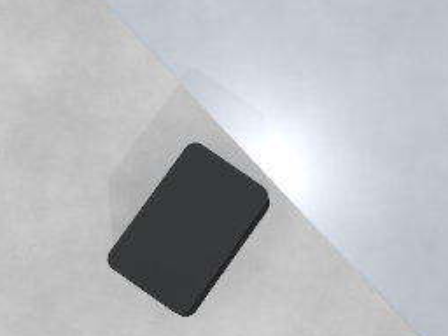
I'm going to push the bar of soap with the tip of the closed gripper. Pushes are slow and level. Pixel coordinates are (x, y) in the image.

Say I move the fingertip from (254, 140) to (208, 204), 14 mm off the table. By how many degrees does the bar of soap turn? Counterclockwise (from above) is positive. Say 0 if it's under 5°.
0
